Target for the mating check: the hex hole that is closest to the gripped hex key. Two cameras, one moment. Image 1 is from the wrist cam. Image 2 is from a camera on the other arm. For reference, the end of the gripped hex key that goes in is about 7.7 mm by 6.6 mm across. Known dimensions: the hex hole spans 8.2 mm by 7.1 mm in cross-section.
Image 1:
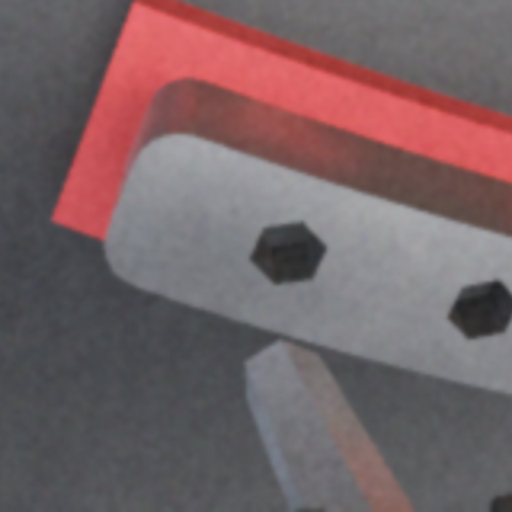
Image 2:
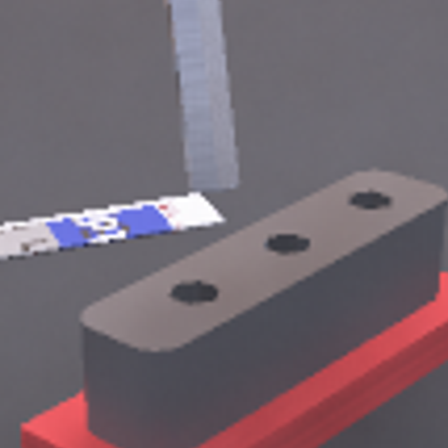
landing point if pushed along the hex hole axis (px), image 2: (214, 299)

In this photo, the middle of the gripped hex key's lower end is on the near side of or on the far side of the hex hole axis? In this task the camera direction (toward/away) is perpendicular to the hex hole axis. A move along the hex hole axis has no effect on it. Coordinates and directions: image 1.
far side

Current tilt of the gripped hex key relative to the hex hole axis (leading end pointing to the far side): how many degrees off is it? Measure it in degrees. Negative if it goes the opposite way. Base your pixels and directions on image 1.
9.9

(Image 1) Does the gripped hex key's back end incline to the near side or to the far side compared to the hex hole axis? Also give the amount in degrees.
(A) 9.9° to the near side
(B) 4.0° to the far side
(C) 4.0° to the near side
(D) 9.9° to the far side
A

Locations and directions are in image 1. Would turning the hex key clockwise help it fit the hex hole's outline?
Yes.

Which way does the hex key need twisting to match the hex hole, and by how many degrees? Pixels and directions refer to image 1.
Clockwise, 23.1°
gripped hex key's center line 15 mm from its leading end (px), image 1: (316, 445)
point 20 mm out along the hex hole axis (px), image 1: (297, 354)

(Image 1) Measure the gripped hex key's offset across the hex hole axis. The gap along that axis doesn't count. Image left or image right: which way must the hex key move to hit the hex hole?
Image right
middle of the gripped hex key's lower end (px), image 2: (214, 188)
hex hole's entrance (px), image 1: (288, 253)
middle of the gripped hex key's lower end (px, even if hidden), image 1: (281, 375)
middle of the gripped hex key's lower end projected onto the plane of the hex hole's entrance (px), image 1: (276, 283)
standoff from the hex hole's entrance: 18.0 mm
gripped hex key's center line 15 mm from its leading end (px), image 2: (202, 84)
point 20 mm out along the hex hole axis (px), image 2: (194, 169)
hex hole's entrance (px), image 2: (194, 292)

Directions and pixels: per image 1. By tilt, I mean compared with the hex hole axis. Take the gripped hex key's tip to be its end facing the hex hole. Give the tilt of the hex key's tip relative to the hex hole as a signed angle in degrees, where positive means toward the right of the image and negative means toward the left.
-9.0°

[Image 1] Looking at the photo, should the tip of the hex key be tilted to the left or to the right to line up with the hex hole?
To the right.

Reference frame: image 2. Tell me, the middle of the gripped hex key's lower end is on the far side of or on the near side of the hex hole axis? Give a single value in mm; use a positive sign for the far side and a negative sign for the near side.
-2.4

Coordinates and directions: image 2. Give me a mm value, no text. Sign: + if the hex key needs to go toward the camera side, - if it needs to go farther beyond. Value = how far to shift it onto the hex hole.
-2.4

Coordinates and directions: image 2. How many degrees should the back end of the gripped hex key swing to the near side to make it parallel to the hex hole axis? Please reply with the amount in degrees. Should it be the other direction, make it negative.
11.4

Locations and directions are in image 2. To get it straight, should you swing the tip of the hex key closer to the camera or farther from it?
farther
